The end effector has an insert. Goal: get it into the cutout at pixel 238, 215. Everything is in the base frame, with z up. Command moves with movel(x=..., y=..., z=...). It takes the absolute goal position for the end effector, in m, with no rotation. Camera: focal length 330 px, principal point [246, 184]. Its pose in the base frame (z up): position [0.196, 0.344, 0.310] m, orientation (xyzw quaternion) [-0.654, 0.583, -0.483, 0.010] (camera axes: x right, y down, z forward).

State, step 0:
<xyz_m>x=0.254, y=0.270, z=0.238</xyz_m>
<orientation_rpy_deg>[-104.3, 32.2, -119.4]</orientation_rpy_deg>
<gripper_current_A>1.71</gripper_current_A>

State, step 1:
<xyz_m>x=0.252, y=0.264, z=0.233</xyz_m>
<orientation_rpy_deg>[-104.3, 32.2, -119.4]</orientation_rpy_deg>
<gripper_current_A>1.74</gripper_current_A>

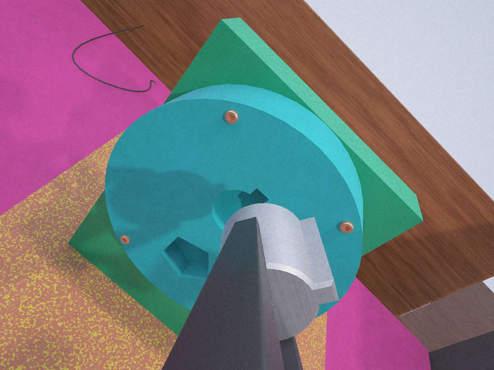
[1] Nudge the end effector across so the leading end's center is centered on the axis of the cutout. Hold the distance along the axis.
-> movel(x=0.254, y=0.267, z=0.195)
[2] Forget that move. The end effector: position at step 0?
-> x=0.254, y=0.270, z=0.238
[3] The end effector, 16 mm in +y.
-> movel(x=0.252, y=0.280, z=0.233)
